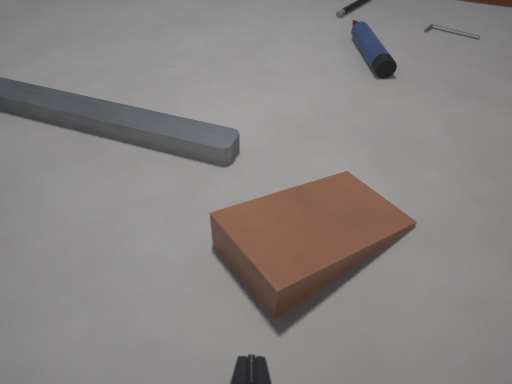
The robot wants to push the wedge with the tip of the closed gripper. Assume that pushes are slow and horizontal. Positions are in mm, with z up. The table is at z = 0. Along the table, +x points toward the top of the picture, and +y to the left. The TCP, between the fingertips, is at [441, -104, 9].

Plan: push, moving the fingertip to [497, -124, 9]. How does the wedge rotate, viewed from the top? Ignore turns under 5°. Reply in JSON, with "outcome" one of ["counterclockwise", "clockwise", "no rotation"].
{"outcome": "no rotation"}

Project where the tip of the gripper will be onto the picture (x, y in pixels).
[293, 249]

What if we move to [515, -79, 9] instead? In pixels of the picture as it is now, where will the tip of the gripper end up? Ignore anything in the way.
[205, 220]

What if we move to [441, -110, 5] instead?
[267, 372]
